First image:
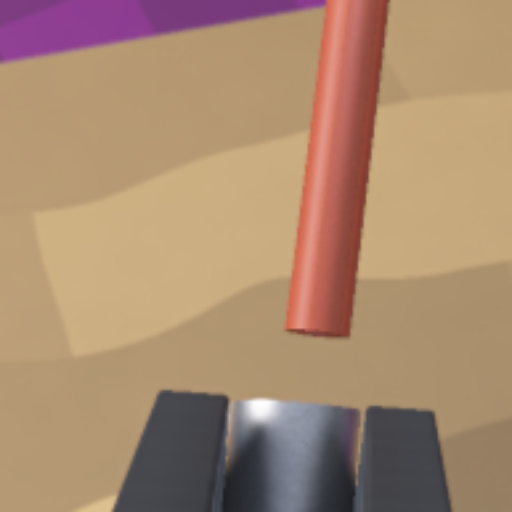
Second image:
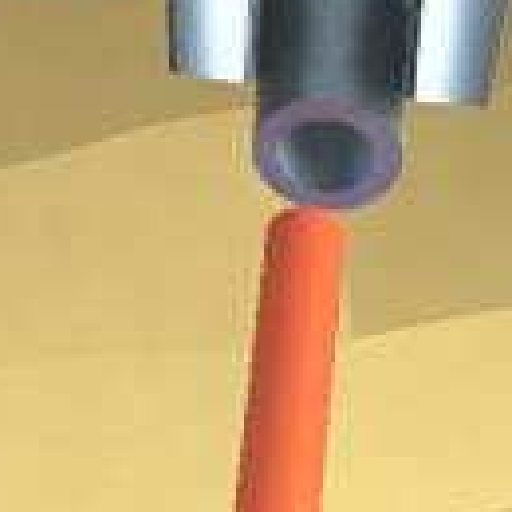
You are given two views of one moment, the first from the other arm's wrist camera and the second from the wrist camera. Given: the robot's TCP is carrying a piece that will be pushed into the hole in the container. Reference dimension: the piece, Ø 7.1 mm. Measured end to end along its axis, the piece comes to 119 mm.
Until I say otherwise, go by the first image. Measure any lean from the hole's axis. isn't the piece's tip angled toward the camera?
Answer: no
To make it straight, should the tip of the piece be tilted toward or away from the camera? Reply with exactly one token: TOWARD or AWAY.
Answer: TOWARD
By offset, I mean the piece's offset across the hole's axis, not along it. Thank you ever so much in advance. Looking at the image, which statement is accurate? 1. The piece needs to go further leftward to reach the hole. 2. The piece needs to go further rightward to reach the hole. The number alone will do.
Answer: 1
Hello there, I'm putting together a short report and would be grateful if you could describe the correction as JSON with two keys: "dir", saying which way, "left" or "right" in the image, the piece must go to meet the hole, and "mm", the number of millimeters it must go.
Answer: {"dir": "left", "mm": 2}
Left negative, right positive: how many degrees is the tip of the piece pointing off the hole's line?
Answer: -2°
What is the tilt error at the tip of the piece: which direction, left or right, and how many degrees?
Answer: Left, 2°
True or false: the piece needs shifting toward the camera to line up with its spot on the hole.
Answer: True
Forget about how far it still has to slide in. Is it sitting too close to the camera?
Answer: No
